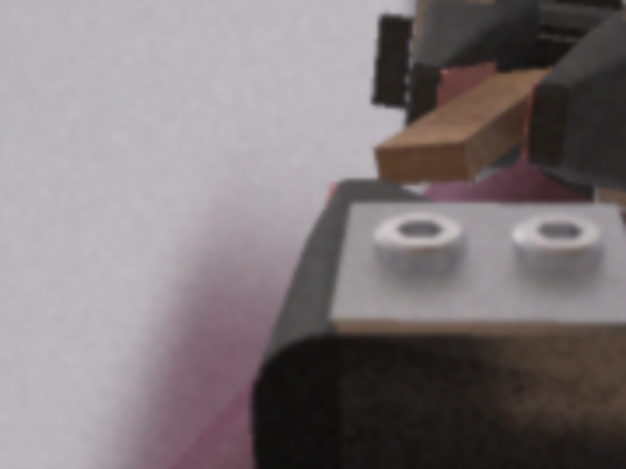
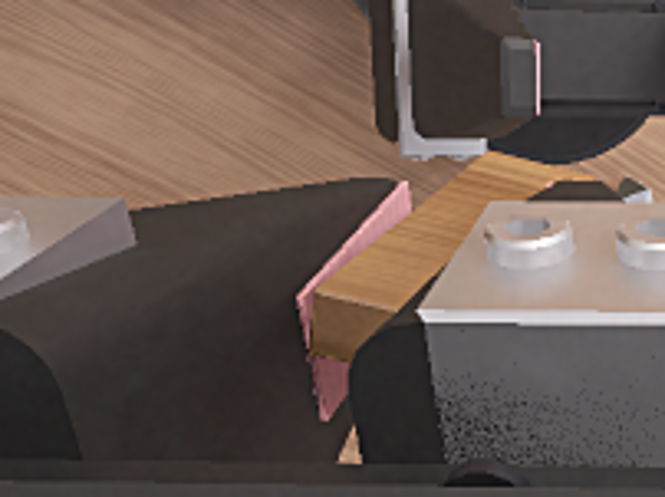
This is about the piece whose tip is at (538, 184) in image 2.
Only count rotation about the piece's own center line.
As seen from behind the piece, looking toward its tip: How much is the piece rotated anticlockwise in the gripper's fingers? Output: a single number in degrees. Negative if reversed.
-13.6
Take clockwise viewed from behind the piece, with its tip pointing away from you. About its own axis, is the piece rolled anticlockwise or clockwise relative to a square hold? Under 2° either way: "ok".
clockwise
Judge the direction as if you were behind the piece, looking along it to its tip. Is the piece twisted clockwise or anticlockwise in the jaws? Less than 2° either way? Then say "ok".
clockwise
